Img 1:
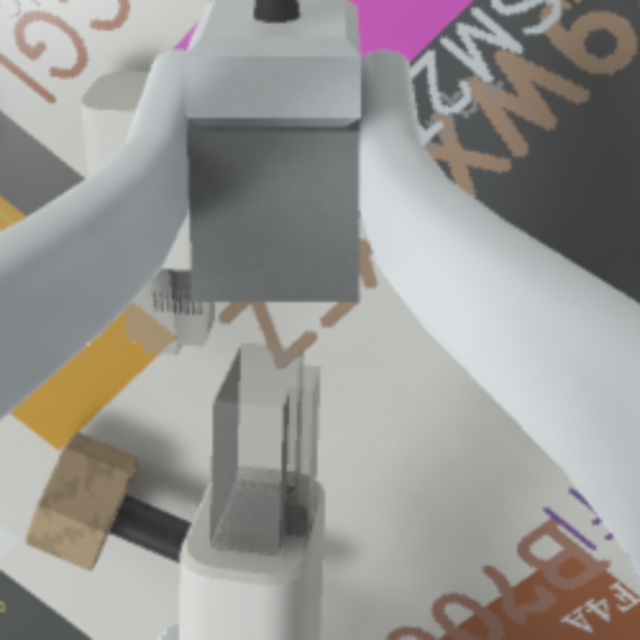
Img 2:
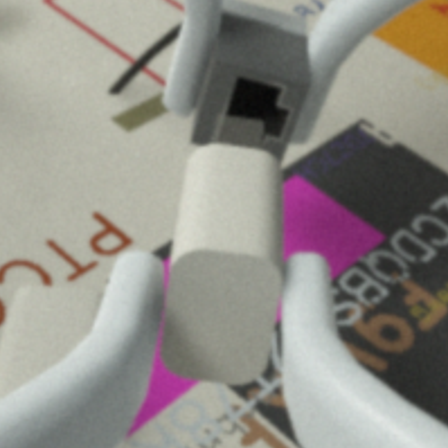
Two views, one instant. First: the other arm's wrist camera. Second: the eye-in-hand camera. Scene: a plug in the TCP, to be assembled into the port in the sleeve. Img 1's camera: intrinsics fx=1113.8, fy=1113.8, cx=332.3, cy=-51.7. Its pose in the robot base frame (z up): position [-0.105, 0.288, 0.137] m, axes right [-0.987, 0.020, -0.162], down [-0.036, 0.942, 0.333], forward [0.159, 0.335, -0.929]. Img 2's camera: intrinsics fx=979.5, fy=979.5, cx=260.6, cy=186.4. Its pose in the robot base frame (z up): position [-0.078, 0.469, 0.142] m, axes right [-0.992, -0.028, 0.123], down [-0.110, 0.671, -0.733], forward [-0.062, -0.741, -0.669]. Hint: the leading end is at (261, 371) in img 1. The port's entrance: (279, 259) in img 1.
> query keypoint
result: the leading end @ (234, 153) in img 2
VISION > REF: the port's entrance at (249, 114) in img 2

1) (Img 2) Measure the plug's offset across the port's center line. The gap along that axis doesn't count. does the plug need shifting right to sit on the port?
yes
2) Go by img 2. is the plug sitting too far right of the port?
no
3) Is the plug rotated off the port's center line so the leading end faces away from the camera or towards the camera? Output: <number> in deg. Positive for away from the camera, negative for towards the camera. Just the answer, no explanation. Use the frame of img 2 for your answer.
7
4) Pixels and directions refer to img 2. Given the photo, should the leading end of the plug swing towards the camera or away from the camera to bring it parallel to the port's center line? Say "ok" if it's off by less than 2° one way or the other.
towards
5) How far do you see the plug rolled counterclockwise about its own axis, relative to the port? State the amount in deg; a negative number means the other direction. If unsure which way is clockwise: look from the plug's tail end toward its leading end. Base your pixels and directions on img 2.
8
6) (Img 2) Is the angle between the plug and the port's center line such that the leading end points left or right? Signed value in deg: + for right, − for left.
1
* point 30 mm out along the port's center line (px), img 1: (282, 531)
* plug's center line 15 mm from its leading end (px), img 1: (256, 516)
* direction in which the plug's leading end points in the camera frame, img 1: [0.04, -0.99, -0.11]
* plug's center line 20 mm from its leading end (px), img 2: (228, 225)
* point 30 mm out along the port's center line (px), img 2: (243, 236)
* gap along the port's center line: 11.8 mm
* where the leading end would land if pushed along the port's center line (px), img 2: (237, 111)
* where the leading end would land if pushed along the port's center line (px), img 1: (259, 260)
